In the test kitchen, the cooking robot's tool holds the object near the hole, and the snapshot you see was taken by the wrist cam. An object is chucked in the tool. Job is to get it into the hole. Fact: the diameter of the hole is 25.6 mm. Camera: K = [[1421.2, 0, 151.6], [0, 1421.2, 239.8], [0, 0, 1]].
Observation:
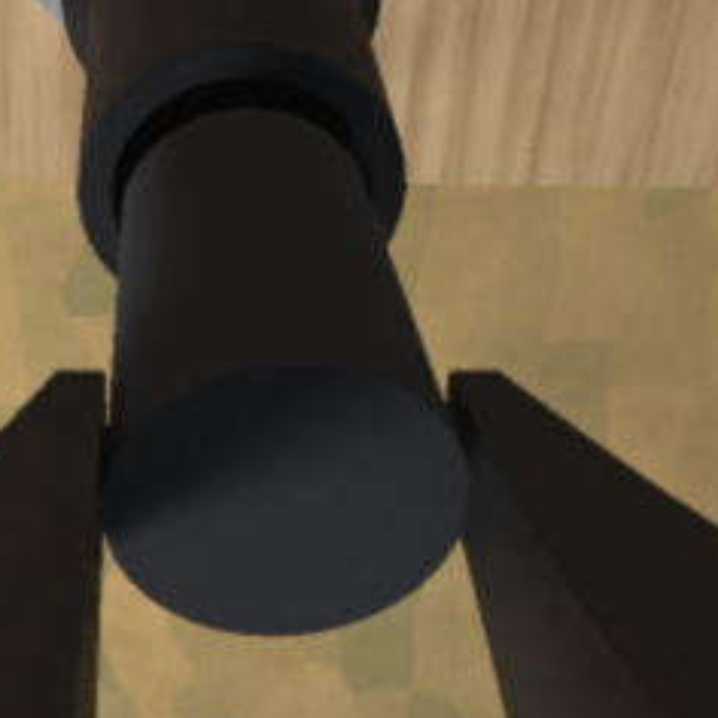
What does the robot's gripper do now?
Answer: It's lined up and straight, so push it straight in.
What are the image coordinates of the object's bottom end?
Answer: (244, 216)
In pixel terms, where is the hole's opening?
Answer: (241, 194)
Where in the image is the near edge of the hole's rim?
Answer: (229, 78)
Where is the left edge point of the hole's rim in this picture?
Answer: (112, 208)
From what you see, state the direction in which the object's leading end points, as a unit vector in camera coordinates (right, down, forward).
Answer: [-0.02, -0.54, 0.84]
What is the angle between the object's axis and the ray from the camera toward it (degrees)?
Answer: 32
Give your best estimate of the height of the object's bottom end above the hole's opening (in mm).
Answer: 4
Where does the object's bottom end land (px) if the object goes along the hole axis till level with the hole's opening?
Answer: (241, 192)
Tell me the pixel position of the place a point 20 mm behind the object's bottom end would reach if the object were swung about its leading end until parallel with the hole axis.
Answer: (257, 343)
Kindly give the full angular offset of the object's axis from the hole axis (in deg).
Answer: 1
